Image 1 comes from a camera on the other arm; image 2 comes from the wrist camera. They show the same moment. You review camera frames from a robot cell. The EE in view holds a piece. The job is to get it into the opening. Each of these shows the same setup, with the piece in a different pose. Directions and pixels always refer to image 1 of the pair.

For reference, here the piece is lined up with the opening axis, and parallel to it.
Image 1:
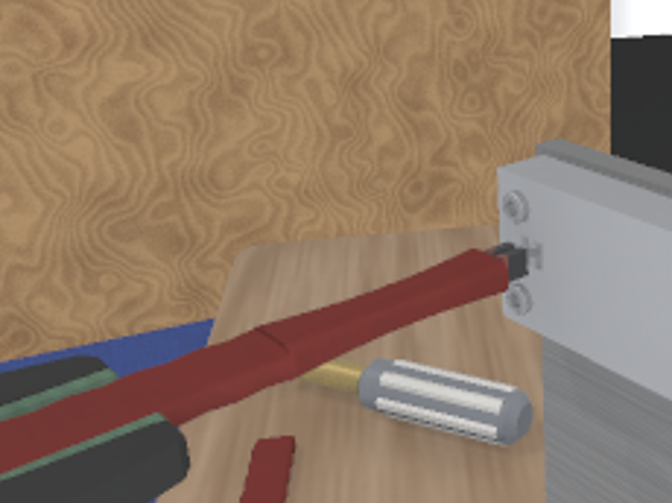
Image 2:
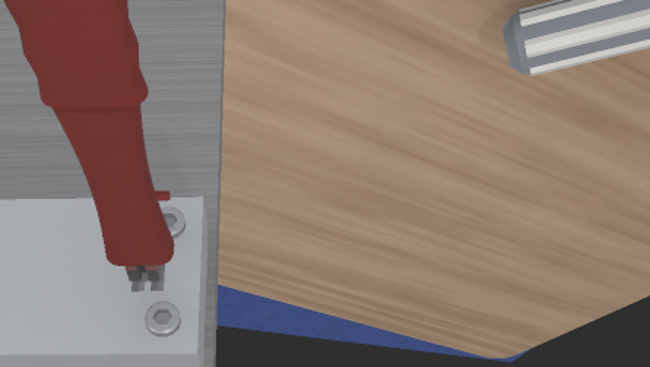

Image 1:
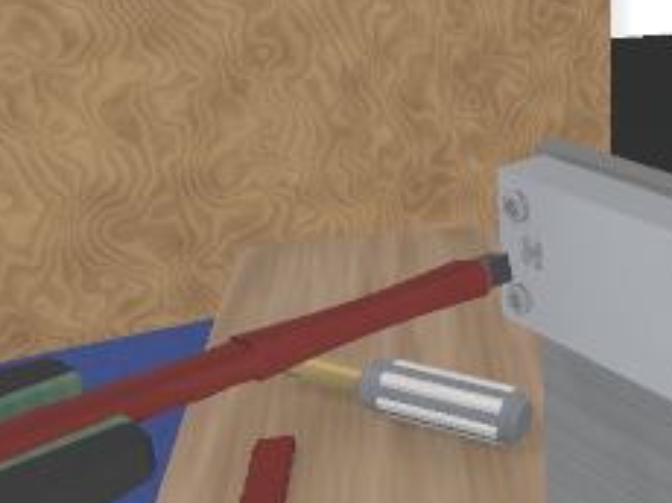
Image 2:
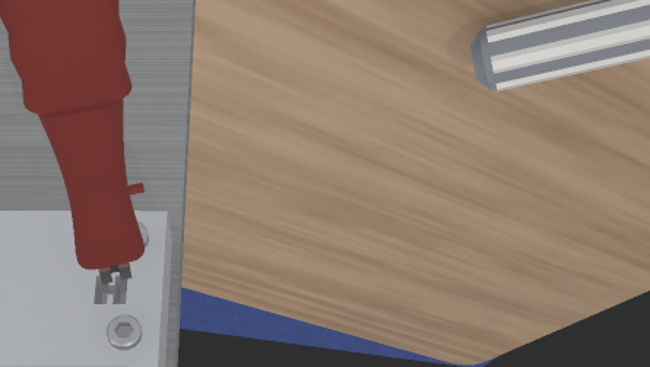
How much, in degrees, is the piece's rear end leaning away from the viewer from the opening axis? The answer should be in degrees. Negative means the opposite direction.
2
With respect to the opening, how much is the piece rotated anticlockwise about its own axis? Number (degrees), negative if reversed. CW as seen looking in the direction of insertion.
16
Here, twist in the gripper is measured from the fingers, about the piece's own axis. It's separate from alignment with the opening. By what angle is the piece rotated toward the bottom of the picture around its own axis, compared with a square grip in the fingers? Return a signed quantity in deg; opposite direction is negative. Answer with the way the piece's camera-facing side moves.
-16
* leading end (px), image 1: (502, 265)

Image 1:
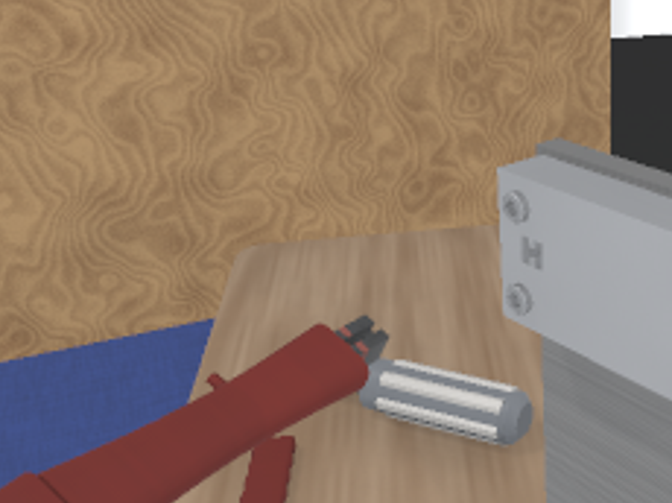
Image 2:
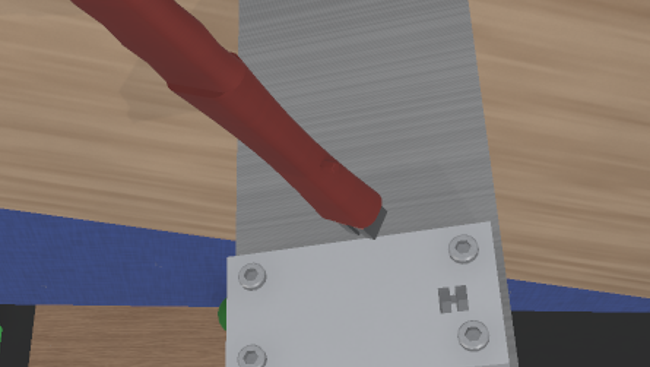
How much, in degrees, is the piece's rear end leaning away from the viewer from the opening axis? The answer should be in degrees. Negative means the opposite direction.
-14
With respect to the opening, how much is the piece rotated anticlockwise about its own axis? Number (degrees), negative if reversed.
-30
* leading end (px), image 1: (372, 336)
